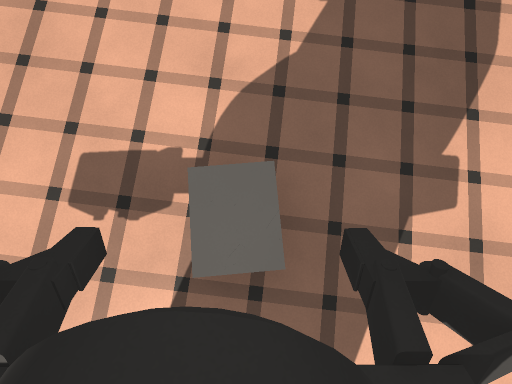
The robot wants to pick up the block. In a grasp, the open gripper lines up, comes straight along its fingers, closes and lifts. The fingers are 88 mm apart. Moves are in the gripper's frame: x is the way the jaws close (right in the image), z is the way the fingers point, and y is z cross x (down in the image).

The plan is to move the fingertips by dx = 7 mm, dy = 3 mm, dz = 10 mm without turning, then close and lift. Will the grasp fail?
No

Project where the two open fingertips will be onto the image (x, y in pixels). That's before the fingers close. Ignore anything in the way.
(132, 230) and (350, 231)

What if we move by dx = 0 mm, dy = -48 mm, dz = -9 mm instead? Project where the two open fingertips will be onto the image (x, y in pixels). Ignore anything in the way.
(43, 115) and (379, 119)

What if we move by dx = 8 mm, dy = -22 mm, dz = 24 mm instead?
(136, 160) and (354, 161)

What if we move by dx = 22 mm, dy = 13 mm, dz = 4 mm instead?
(171, 259) and (387, 260)
